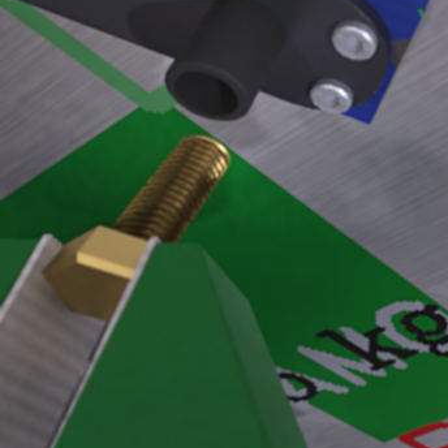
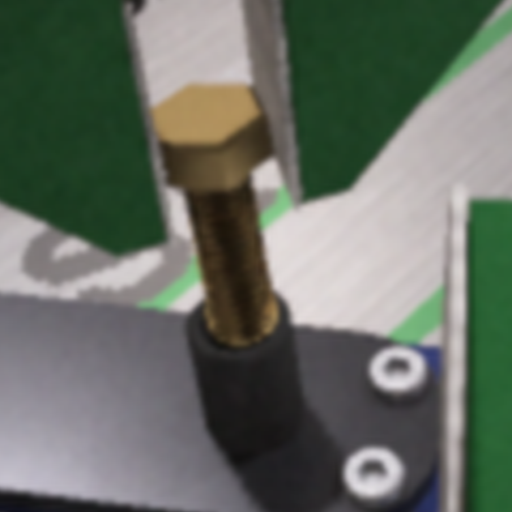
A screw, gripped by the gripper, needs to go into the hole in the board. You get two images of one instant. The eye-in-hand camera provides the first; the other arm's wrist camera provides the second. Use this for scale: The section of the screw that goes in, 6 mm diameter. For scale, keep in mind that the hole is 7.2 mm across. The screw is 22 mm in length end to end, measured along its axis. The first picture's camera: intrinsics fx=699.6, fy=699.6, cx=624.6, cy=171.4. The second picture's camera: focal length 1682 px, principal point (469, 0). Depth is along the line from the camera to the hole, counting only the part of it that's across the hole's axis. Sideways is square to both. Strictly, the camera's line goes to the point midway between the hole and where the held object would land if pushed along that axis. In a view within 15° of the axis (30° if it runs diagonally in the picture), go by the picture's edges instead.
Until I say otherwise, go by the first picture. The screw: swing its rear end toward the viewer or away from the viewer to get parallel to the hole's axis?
away
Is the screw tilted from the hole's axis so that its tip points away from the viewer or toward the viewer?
away
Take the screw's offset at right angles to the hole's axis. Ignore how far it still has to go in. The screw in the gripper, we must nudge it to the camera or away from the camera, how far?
To the camera, 3.9 mm.
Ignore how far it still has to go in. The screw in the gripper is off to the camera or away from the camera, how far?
Away from the camera, 3.9 mm.
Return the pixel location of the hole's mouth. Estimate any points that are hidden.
(207, 94)
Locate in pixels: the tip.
(205, 153)
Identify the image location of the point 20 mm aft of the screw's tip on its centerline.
(114, 276)
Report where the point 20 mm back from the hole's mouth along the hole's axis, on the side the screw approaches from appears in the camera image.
(128, 224)
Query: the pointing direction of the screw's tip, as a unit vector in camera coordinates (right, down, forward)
[-0.01, -0.63, 0.77]
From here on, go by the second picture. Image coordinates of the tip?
(244, 321)
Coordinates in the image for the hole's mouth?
(238, 319)
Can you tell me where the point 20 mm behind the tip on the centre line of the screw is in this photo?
(208, 136)
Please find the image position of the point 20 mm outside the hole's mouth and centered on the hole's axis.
(210, 164)
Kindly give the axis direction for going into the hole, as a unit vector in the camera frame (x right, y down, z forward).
[0.03, 0.77, 0.64]
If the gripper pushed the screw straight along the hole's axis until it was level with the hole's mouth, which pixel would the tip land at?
(251, 359)
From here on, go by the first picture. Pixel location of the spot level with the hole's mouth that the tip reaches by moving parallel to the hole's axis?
(222, 123)
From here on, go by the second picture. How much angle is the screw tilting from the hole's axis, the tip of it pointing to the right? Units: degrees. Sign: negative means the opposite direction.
1
